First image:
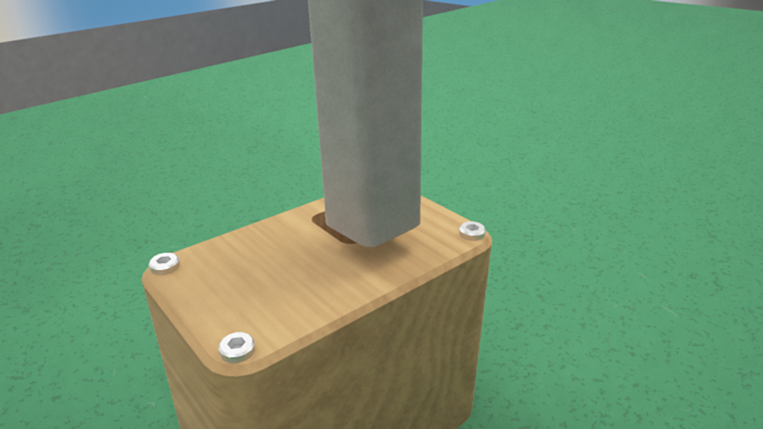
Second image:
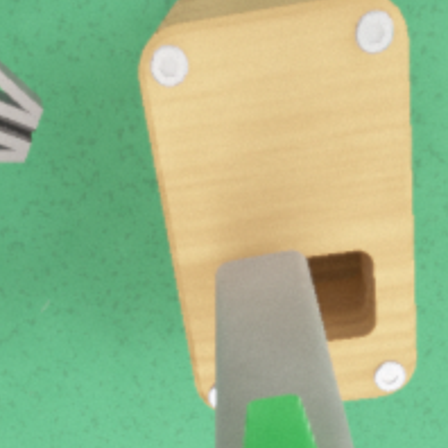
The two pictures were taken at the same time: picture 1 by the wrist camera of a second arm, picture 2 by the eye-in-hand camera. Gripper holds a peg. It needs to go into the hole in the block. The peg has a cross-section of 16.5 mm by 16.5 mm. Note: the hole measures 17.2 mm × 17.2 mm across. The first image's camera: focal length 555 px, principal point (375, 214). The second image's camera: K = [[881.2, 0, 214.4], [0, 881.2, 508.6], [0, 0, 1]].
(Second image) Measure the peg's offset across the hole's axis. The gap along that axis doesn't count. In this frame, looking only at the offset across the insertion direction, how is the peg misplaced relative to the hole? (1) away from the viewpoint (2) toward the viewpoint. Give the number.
2
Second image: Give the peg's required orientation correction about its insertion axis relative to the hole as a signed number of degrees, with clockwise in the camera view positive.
2.0°
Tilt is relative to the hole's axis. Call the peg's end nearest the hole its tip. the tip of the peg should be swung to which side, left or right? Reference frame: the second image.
right
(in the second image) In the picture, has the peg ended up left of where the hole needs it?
Yes
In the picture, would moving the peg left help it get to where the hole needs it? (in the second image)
No
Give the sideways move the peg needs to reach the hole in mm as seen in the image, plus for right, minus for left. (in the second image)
+11.7 mm
